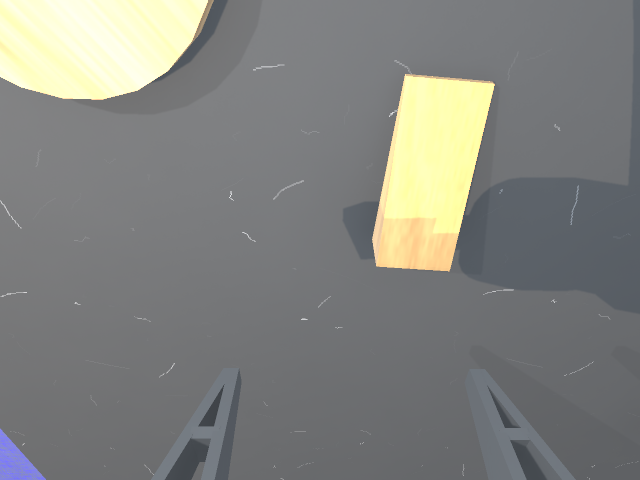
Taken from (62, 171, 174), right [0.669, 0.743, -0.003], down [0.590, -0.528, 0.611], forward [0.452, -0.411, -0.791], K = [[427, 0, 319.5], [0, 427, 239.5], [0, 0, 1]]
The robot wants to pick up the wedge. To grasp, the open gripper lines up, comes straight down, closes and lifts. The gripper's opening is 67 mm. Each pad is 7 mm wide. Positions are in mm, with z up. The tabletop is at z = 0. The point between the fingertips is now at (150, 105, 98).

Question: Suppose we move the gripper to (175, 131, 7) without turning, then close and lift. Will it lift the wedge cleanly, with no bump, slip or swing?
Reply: Yes.

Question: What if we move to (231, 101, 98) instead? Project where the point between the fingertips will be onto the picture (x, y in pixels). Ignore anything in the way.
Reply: (479, 474)

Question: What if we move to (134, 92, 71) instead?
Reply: (290, 300)

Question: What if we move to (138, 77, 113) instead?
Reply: (252, 441)
